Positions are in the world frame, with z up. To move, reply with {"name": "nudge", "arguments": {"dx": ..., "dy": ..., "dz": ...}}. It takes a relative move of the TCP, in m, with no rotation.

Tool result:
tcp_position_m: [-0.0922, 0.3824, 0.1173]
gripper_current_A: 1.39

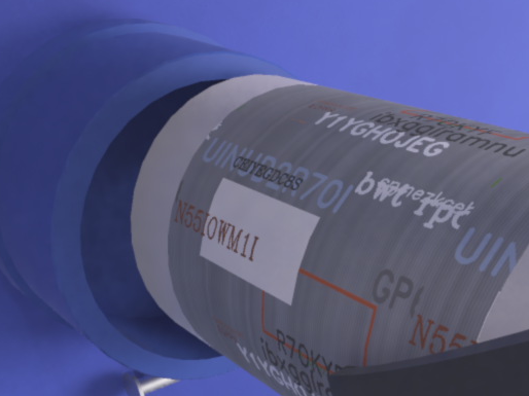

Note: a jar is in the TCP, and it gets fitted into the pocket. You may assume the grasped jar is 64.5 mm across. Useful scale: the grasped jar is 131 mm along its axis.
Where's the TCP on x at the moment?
-0.0922 m

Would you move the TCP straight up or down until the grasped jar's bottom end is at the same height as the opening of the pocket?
{"name": "nudge", "arguments": {"dx": 0.0000, "dy": 0.0000, "dz": -0.0028}}

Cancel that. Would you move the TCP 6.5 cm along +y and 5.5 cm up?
{"name": "nudge", "arguments": {"dx": 0.0000, "dy": 0.0650, "dz": 0.0550}}
